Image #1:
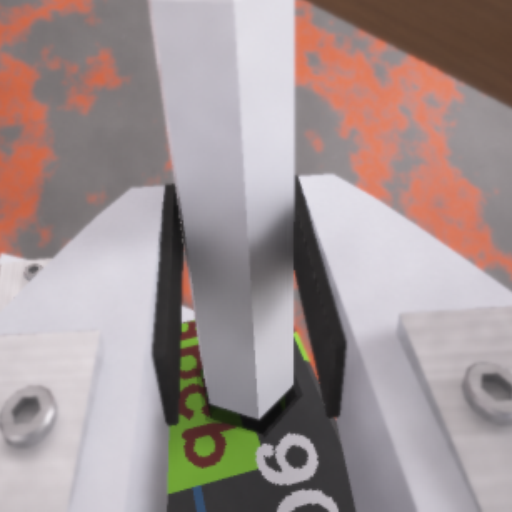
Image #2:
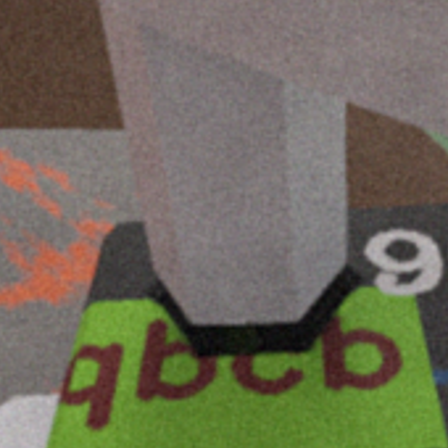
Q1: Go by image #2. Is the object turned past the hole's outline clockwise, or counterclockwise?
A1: clockwise
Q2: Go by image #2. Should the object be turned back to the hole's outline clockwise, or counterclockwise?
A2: counterclockwise
